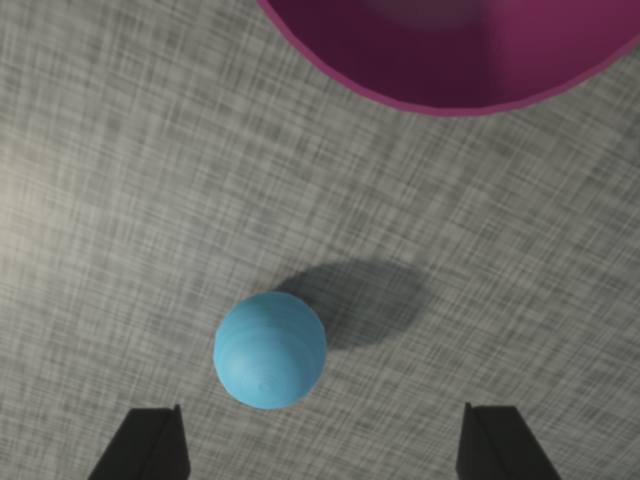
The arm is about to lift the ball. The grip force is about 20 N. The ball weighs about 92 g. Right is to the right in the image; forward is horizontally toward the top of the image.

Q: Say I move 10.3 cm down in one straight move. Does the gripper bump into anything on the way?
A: No.
